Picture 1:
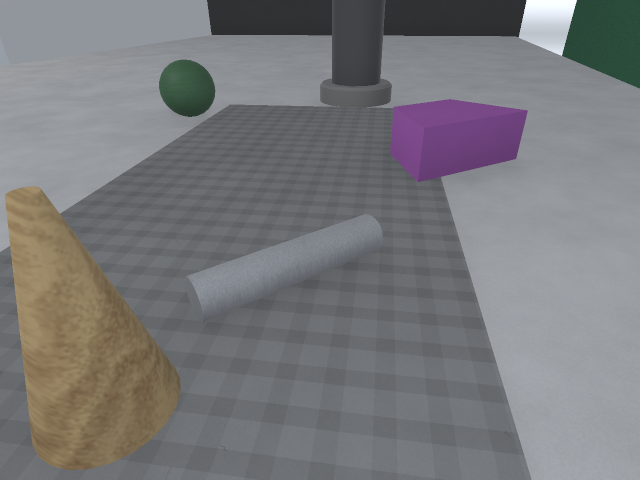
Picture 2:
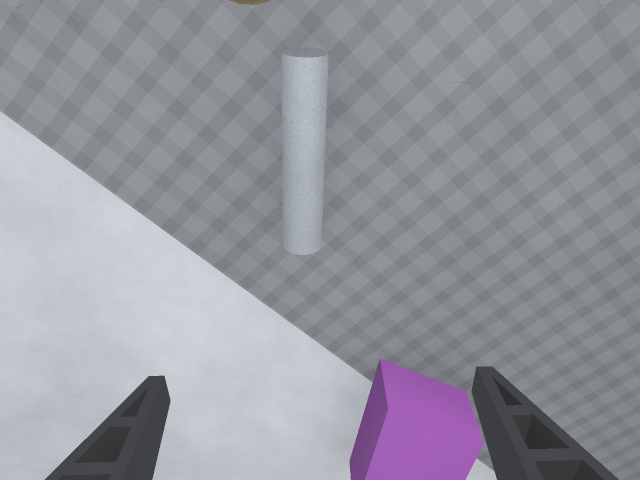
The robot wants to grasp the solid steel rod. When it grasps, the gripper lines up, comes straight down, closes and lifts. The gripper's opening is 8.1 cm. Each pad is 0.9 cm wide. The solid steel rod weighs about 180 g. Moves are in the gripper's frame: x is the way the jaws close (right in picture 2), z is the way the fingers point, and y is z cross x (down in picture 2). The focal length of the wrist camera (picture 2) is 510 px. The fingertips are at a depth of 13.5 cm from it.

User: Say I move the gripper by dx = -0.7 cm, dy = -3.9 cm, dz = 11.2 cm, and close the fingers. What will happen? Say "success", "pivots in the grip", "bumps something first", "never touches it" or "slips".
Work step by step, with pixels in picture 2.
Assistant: Open fingertips: (197, 112) and (394, 107)
Their height above the table: 0.8 cm
Way in: clear.
The fingers overlap it by 1.0 cm from their tips.
Width at the pads: 1.7 cm
Once gripped, the pads press on it head-on.
Weight: about 180 g
Center of mass: (303, 158), 2.1 cm horizontally from the middle of where it's gripped
The pads can hold that.
Answer: success

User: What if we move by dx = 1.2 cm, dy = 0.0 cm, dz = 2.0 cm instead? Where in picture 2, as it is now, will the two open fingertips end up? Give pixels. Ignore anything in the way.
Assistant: (225, 335) and (497, 328)

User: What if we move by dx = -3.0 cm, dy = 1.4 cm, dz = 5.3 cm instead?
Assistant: (126, 305) and (346, 299)

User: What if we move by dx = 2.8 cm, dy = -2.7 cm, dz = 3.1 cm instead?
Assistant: (272, 238) and (552, 231)
